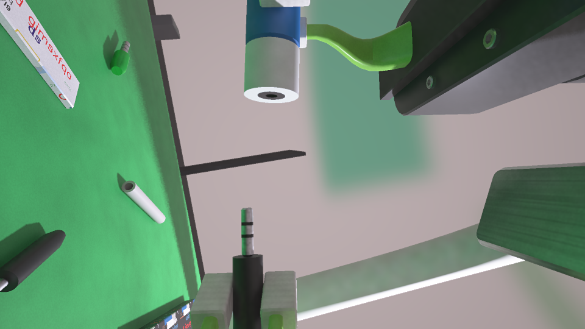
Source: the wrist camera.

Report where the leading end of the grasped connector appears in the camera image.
(247,207)
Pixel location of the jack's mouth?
(271,95)
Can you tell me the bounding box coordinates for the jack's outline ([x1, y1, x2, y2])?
[265, 94, 277, 97]
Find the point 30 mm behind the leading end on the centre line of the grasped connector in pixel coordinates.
(248,315)
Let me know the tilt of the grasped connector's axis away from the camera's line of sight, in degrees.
87.7°
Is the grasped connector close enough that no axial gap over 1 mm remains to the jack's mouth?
No
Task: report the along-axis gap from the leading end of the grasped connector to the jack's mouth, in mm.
35.6 mm
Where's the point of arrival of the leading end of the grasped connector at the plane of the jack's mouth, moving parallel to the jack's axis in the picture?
(250,91)
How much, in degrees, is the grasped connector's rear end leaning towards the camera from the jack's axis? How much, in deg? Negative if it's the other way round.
7.8
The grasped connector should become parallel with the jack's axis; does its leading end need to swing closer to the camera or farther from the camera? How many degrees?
Closer, 7.8°
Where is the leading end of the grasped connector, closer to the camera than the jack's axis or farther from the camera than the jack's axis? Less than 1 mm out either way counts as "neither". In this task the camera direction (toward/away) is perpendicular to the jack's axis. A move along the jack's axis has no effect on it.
Closer
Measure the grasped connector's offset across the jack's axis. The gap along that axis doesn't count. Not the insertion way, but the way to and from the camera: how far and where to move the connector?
3.4 mm farther from the camera
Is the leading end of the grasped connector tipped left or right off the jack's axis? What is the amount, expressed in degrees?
Left, 2.9°
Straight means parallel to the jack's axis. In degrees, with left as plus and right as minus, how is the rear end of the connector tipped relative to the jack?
-2.9°
